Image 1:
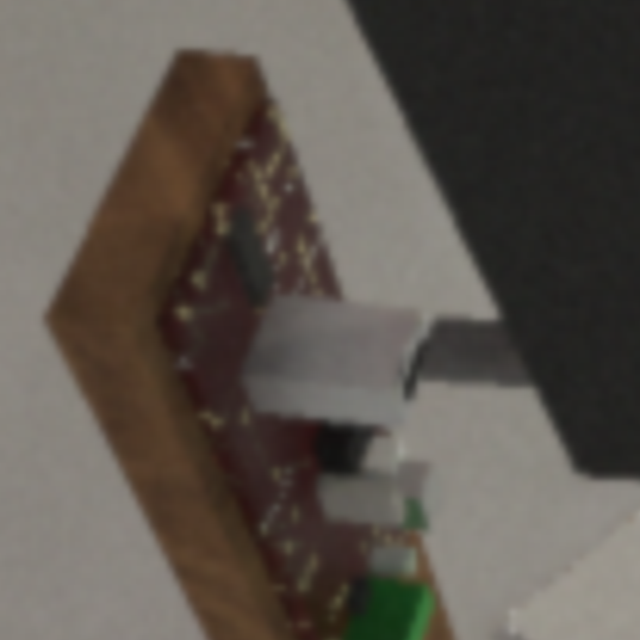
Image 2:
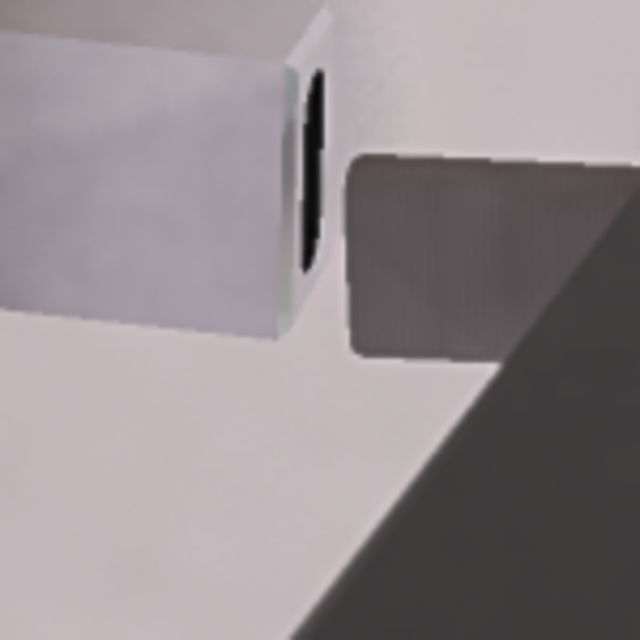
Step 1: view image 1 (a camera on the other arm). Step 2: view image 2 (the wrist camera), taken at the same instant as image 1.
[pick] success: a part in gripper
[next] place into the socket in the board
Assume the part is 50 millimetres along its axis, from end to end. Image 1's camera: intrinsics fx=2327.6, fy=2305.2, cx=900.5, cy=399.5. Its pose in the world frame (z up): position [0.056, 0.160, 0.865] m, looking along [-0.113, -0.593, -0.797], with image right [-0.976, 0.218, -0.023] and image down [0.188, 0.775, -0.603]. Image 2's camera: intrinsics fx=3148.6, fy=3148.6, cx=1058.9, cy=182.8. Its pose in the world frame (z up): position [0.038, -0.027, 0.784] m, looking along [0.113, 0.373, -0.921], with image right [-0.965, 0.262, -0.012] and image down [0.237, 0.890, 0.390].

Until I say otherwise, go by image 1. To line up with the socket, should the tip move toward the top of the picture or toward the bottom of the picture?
down

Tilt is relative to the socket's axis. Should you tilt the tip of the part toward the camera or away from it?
away

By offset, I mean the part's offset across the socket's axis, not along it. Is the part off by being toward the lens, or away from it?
Toward the lens, 4.4 mm.

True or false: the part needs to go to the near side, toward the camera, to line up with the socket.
False
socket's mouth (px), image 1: x=415, y=369
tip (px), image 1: x=429, y=348
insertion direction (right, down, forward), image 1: [-0.99, -0.12, 0.12]
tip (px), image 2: x=354, y=255
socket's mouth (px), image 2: x=312, y=171
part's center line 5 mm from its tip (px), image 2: x=499, y=262
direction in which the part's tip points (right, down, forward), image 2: [-1.00, -0.05, -0.01]
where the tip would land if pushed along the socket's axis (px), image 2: x=279, y=247
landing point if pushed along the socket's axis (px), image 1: x=404, y=345
